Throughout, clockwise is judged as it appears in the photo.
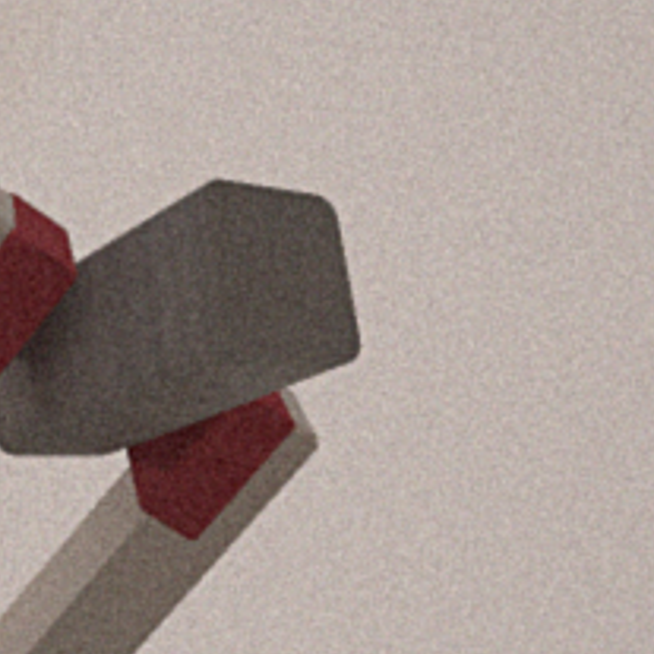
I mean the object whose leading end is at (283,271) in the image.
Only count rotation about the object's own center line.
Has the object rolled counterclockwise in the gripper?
yes

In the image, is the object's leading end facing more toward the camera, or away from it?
toward

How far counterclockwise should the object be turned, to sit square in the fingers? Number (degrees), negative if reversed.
-31.2
